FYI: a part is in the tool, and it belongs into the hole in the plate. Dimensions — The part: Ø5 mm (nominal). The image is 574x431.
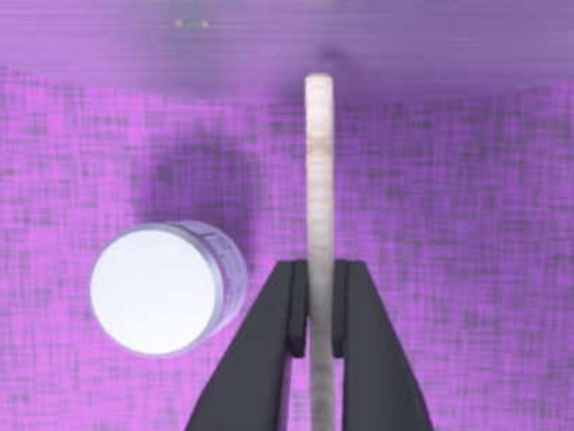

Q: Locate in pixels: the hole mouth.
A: [191, 23]
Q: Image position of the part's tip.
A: [319, 75]
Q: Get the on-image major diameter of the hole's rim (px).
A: 34 px
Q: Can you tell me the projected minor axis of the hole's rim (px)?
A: 8 px
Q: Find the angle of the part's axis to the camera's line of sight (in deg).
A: 80°
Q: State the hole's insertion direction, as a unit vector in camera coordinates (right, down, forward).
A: [0.00, -0.99, -0.12]
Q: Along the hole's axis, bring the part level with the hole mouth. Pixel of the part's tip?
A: [318, 38]
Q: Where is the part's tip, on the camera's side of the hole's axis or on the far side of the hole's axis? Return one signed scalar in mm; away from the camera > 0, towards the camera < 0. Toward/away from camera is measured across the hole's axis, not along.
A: 6.8
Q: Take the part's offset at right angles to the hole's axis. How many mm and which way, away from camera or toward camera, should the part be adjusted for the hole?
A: 6.8 mm toward the camera.
